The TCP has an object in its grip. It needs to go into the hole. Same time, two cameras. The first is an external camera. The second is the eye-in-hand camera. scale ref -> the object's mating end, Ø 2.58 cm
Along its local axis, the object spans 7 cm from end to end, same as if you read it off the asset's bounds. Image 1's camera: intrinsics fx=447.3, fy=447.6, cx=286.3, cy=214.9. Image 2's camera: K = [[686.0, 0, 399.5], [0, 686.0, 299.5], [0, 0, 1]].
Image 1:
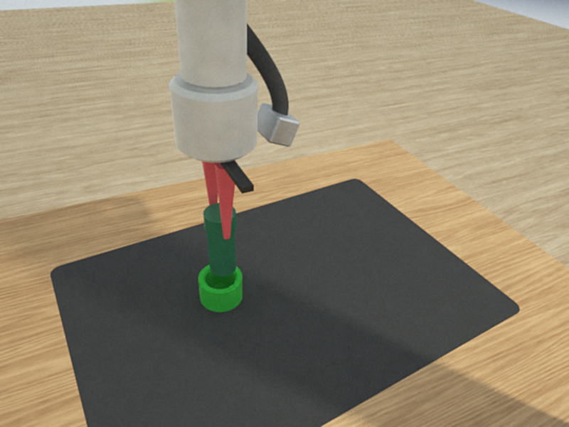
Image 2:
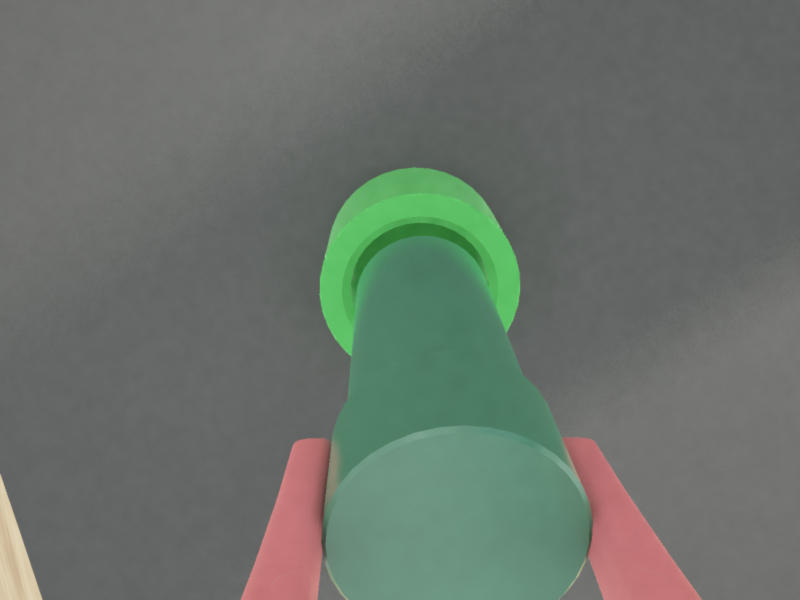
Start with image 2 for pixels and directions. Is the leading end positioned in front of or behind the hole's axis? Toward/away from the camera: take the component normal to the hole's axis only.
in front

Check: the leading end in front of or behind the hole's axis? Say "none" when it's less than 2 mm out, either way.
in front

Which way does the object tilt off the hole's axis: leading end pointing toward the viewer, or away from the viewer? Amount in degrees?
0.8° toward
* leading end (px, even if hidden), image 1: [223, 268]
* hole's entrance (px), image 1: [220, 276]
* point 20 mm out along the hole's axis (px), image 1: [219, 262]
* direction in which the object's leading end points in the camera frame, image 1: [-0.04, 0.79, 0.61]
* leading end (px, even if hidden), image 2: [421, 294]
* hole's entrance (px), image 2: [420, 292]
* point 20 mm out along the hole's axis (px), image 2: [425, 331]
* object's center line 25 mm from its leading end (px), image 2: [429, 352]
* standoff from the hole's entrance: 10 mm
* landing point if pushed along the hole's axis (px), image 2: [418, 277]
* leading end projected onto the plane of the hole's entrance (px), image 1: [223, 275]
